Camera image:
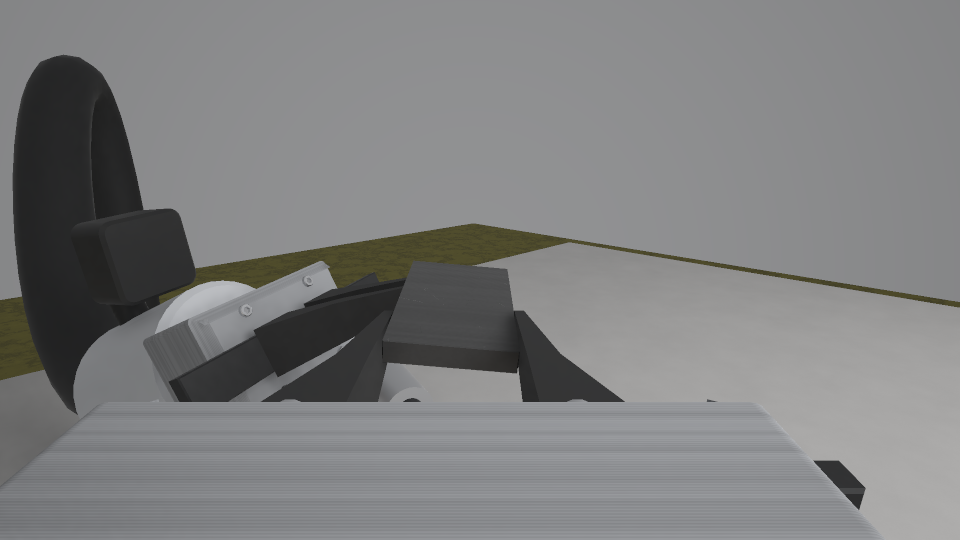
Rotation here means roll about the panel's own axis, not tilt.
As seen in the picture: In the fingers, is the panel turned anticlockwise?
no

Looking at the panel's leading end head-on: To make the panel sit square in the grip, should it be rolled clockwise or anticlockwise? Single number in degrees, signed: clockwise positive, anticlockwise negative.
5.0

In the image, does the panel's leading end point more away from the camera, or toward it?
away
